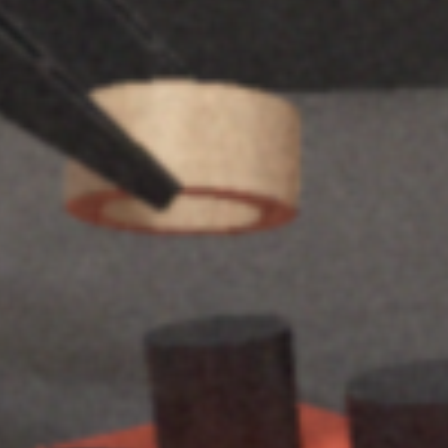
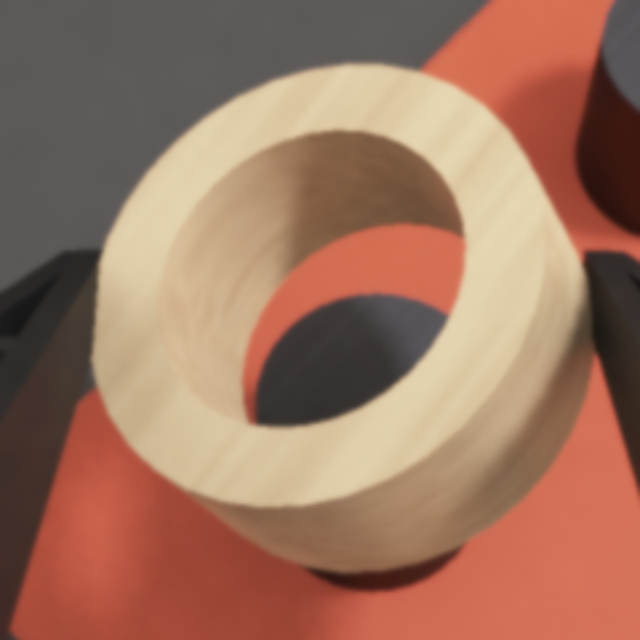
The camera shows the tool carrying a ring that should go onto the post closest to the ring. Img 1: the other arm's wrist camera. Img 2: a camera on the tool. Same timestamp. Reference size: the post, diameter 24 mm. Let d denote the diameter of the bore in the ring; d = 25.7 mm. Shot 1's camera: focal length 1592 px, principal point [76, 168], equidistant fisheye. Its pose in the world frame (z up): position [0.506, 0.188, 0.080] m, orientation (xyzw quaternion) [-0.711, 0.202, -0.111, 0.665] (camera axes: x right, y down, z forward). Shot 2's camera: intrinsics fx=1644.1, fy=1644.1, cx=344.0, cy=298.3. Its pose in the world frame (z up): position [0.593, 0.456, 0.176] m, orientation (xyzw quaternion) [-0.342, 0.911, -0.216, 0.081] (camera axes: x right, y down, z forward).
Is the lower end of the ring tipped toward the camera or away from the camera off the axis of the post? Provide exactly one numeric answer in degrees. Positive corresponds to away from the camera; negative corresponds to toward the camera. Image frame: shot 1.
-20

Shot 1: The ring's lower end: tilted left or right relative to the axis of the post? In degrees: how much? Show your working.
Lower end at [181, 213]
10 mm back along its center line: [183, 153]
If it were straight, that would be at [174, 152]
The difference has a component of 8.0 px right
At about 6.2 px/mm, that's 8.0 / 6.2 = 1.3 mm
Its top leans asin(1.3 / 10) = 7° that way, so its lower end points left
So: 7° left
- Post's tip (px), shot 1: [217, 329]
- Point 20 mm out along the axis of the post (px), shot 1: [205, 208]
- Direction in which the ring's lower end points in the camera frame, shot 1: [-0.04, 0.97, -0.23]
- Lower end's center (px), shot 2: [379, 358]
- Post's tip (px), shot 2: [377, 402]
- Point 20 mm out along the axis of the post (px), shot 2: [381, 311]
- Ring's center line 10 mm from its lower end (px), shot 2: [336, 308]
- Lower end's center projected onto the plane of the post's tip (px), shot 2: [375, 442]
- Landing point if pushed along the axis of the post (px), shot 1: [193, 330]

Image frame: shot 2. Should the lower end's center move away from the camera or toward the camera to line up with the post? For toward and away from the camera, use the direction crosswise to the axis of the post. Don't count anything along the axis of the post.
Away
